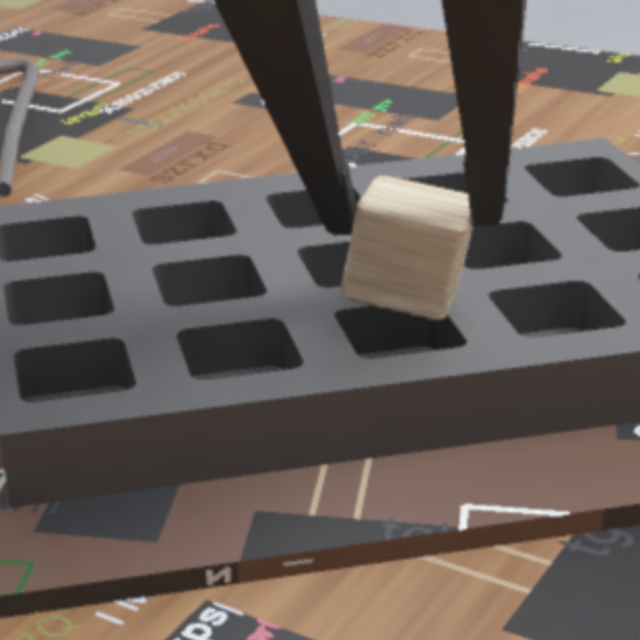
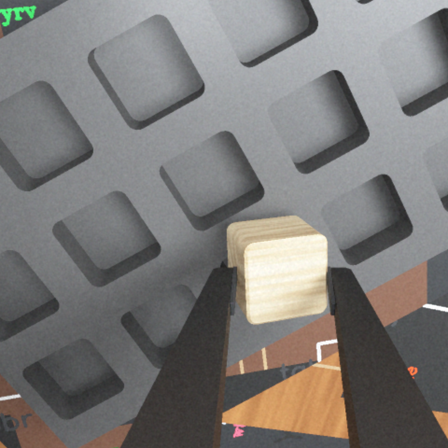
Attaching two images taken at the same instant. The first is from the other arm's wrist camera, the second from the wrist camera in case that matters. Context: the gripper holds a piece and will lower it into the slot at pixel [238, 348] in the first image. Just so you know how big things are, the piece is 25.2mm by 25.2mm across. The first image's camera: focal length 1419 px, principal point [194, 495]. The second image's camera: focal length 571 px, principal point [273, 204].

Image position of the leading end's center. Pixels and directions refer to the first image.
[399, 291]
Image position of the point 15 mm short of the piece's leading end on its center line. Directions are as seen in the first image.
[412, 232]
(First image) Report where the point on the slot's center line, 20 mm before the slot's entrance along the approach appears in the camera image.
[235, 268]
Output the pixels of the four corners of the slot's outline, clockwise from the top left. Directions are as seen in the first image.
[173, 330], [281, 316], [307, 367], [192, 382]
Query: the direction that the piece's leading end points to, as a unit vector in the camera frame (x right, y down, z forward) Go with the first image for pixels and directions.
[-0.13, 0.85, 0.52]
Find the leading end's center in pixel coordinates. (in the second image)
[265, 255]
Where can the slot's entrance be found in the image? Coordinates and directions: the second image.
[170, 327]
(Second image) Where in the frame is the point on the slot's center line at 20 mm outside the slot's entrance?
[170, 362]
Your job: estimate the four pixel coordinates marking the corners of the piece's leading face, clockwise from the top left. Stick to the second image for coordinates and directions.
[228, 224], [298, 216], [299, 283], [231, 293]
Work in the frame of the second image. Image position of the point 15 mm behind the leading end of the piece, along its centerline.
[279, 271]
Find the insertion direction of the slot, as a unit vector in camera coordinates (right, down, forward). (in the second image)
[-0.15, -0.34, 0.93]
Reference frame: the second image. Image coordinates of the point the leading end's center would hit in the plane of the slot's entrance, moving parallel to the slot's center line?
[263, 249]
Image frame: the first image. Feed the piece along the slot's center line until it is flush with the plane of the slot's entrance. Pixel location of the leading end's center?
[398, 309]
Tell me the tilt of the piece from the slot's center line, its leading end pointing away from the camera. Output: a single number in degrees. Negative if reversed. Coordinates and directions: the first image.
-3
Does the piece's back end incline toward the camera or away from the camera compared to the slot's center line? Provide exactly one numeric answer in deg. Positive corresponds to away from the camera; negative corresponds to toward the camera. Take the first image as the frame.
3
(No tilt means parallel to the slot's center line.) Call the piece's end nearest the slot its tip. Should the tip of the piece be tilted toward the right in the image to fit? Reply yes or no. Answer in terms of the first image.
yes
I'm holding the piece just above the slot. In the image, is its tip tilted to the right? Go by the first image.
No
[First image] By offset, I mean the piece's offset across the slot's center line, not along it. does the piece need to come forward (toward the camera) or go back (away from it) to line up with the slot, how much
forward, 19 mm
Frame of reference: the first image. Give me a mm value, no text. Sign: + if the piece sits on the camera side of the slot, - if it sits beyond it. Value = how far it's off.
-19
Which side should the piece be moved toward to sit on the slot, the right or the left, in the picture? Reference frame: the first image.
left
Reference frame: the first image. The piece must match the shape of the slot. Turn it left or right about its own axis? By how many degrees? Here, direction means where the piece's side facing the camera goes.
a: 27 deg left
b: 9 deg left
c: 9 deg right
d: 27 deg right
d
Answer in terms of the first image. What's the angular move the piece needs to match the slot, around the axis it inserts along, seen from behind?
27 degrees counterclockwise
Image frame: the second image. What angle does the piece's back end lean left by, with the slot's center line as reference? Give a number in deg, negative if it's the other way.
-10
